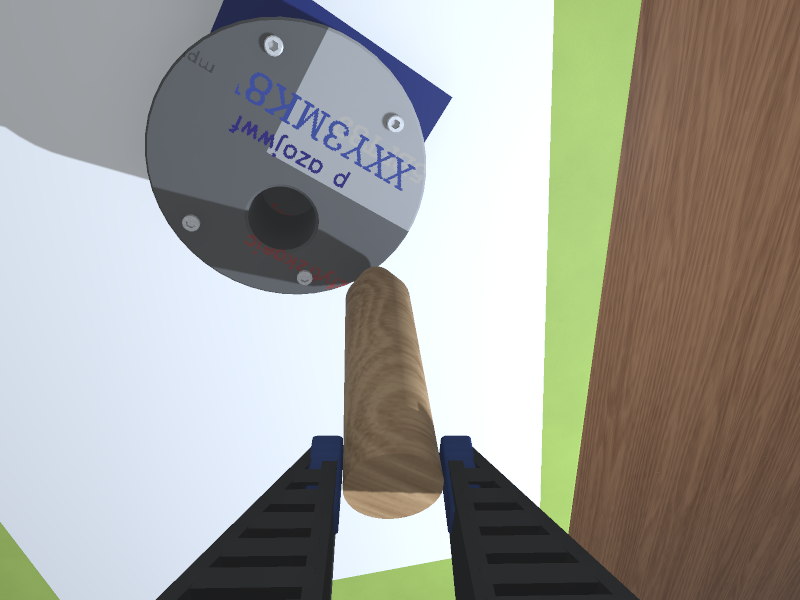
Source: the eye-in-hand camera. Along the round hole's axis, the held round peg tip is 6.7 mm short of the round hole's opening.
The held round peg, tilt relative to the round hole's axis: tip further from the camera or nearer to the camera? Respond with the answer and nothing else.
Nearer

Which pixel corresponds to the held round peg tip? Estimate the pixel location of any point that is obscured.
(376, 281)

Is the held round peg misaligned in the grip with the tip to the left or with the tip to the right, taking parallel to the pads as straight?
Left

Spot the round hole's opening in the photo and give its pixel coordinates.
(282, 220)

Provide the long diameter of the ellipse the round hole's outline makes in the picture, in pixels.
69 px

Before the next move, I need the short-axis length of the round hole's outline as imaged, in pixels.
62 px

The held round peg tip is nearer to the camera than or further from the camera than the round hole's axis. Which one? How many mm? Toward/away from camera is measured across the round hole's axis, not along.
Further, 20.1 mm

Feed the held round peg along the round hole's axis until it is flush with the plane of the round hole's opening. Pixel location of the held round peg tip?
(374, 273)

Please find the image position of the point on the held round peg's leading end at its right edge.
(392, 281)

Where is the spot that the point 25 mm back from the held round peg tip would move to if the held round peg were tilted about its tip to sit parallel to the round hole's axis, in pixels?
(382, 315)

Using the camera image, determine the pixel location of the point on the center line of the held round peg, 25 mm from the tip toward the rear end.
(379, 320)

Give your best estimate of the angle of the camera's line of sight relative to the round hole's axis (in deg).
20°

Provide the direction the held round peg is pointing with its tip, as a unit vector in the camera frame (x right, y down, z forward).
[-0.08, -0.54, 0.84]

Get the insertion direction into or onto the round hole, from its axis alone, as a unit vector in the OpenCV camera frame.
[-0.12, -0.47, 0.87]

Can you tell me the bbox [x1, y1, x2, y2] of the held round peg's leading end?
[359, 266, 392, 295]

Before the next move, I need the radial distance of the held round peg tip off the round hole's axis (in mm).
39.1 mm
